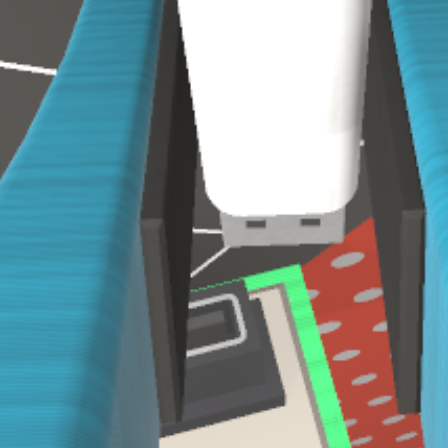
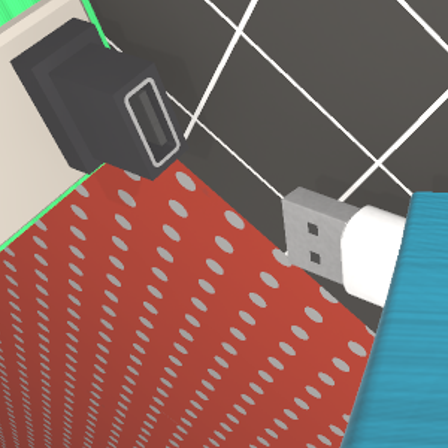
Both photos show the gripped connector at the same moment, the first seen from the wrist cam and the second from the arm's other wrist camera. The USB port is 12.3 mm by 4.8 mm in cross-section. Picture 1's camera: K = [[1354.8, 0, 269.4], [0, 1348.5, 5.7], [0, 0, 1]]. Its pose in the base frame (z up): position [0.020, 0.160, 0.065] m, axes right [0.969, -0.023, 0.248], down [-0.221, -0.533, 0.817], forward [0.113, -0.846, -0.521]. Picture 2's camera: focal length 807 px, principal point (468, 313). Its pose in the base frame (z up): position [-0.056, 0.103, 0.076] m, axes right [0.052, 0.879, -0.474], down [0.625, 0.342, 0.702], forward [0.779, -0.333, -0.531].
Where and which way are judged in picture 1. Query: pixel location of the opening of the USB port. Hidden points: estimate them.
(184, 330)

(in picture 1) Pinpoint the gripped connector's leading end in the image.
(283, 224)

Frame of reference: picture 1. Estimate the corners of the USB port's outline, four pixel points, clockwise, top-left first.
(127, 324), (231, 298), (241, 337), (135, 364)

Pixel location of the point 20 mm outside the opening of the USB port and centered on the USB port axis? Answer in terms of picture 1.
(169, 266)

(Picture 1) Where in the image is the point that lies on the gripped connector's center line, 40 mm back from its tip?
(275, 17)

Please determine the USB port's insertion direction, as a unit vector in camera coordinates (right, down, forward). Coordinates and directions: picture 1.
[0.02, 0.53, 0.85]

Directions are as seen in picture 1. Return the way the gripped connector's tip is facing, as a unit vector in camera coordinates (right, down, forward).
[0.02, 0.53, 0.85]

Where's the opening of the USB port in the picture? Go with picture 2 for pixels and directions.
(153, 123)

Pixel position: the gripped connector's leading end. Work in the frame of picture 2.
(293, 225)

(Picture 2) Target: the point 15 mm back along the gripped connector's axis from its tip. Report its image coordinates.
(374, 255)

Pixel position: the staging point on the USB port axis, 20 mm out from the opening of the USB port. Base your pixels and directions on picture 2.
(256, 160)

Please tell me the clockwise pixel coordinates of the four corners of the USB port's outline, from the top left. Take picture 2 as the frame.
(126, 99), (149, 80), (177, 146), (156, 164)

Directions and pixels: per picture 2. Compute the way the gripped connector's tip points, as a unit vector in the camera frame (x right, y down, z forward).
[-0.88, -0.34, 0.33]

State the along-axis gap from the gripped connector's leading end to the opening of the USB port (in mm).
23 mm

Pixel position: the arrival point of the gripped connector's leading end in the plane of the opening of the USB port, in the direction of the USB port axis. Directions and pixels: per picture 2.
(180, 182)

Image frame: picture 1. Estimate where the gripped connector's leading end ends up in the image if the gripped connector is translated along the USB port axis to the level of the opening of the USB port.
(286, 303)

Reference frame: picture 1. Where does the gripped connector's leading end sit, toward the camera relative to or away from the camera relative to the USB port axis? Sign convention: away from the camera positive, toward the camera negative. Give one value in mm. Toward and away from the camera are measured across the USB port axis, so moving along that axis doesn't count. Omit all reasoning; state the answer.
+2

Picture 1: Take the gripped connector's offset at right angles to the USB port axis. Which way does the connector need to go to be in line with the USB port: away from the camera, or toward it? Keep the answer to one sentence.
It needs to go toward the camera.

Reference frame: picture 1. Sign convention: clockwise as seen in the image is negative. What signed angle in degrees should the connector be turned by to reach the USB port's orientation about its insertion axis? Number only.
13

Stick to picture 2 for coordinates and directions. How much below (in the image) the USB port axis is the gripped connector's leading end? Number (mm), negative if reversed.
+7
